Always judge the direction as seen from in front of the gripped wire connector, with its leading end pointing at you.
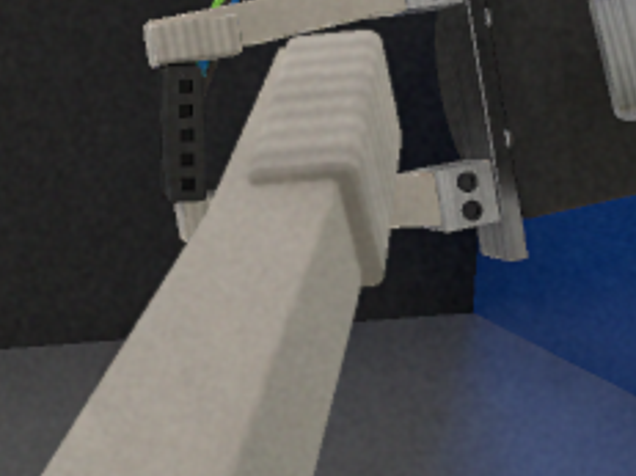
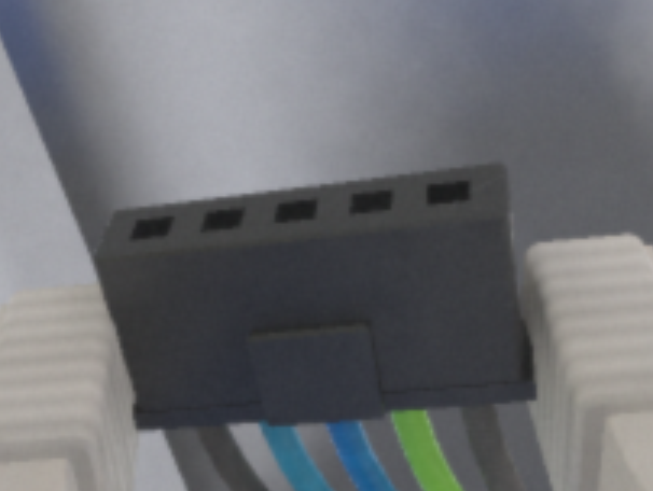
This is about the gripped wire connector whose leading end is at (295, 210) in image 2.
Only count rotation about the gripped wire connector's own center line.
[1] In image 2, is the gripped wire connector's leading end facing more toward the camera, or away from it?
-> toward
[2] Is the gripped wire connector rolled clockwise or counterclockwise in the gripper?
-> clockwise
